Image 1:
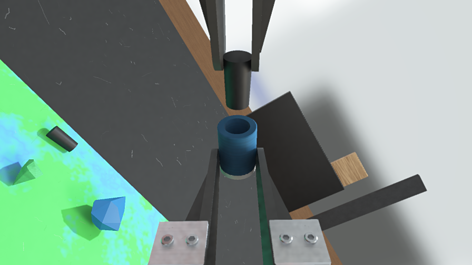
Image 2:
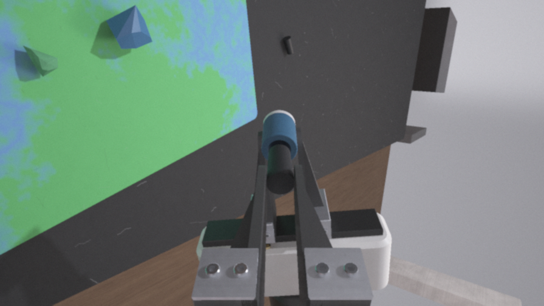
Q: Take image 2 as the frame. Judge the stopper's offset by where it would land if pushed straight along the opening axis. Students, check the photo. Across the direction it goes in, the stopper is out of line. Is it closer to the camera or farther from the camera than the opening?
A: Closer
